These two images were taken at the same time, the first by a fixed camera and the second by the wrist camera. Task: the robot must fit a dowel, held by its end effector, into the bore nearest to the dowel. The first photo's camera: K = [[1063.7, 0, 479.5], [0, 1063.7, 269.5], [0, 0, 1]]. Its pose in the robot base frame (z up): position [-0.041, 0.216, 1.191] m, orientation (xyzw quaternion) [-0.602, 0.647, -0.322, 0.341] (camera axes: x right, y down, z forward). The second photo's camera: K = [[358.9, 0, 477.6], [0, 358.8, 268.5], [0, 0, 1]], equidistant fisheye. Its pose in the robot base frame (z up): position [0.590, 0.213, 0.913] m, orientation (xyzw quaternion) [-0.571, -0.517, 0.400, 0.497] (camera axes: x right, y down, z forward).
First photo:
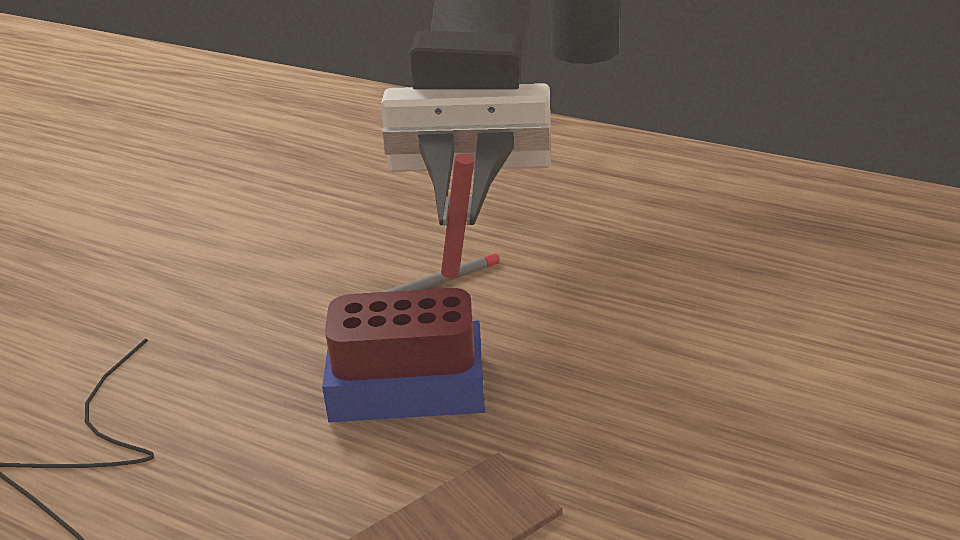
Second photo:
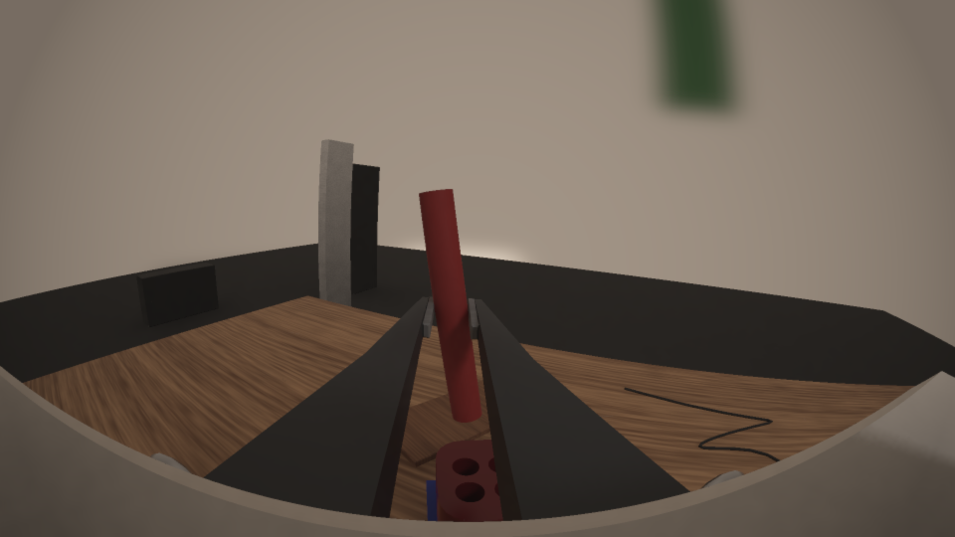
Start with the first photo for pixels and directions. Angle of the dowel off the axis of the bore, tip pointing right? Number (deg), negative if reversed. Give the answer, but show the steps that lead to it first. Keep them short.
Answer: Tip at [450, 272]
50 mm back along its center line: [459, 202]
If it were straight, that would be at [444, 199]
The difference has a component of 14.8 px right
At about 1.77 px/mm, that's 14.8 / 1.77 = 8.4 mm
Its top leans asin(8.4 / 50) = 10° that way, so its tip points left
Answer: -10

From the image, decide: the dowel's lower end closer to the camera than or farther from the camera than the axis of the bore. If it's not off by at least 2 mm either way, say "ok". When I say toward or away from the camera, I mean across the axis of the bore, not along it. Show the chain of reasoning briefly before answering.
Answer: The first photo: tip at [450, 272], bore at [451, 316]
The second photo: tip at [467, 414], bore at [465, 466]
Let g be the gap along the axis, d the offset away from the first photo's camera, and s the offset to the right in the first photo
s ≈ 1.2 mm
In the first photo it looks 25.9 mm out along the axis: 0.8 g + 0.59 d = 25.9
In the second photo it looks 19.3 mm out along the axis: 0.74 g - 0.66 d - 0.12 s = 19.3
Solving: g = 29.6 mm, d = 3.7 mm
Answer: farther

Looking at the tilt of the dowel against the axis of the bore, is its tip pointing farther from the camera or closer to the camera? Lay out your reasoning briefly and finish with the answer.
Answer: Tip at [450, 272]
50 mm back along its center line: [459, 202]
If it were straight, that would be at [444, 199]
The difference has a component of 2.5 px closer to the camera
At about 0.9 px/mm, that's 2.5 / 0.9 = 2.8 mm
Its top leans asin(2.8 / 50) = 3° that way, so its tip points farther from the camera
Answer: farther

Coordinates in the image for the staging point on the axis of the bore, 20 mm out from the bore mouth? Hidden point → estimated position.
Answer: [449, 289]

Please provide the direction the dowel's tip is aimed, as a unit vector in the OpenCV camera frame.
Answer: [-0.12, 0.80, 0.59]

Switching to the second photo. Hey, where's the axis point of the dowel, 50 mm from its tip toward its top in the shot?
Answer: [447, 280]

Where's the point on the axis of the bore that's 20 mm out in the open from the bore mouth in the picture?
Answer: [467, 429]

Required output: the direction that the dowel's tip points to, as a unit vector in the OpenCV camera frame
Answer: [0.12, 0.98, 0.16]

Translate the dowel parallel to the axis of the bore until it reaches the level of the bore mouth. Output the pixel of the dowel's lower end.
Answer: [464, 472]

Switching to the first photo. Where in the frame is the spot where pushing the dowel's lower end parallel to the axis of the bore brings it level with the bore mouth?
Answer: [453, 312]

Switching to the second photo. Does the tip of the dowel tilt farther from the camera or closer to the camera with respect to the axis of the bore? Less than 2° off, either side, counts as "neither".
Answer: neither

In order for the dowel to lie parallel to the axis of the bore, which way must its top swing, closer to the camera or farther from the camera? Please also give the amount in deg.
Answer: closer, 1°
